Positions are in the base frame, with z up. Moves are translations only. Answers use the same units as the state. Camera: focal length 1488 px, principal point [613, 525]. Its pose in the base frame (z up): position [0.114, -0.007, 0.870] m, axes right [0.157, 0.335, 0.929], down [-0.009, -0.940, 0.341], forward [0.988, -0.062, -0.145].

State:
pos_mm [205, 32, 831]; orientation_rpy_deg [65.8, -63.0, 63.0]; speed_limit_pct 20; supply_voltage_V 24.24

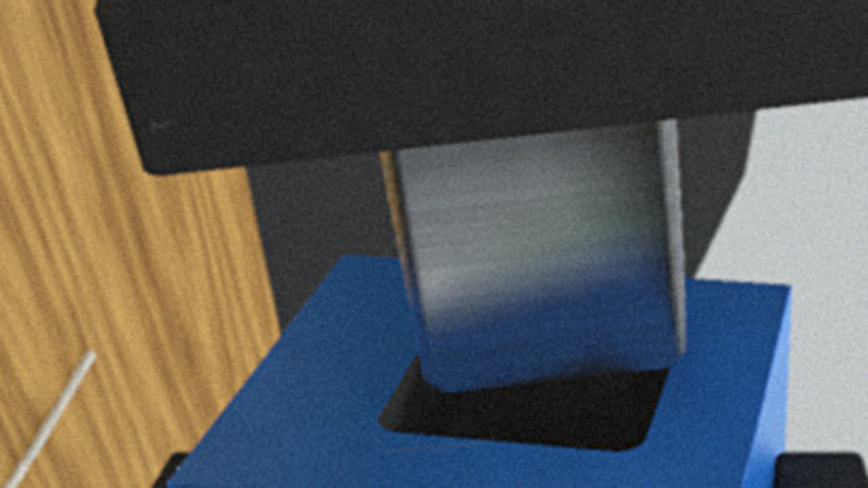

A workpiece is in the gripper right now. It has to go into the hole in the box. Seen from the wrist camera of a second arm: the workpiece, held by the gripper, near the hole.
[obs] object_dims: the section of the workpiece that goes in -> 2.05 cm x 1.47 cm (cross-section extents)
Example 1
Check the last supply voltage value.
24.24 V
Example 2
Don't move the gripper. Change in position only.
[0, 0, 0]
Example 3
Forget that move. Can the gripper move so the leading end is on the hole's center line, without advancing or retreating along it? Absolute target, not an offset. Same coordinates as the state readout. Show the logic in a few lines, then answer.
Now at [205, 32, 831]
Move by [-1, -1, -2]
x: 205 - 1 = 204
y: 32 - 1 = 31
z: 831 - 2 = 829
Answer: [204, 31, 829]
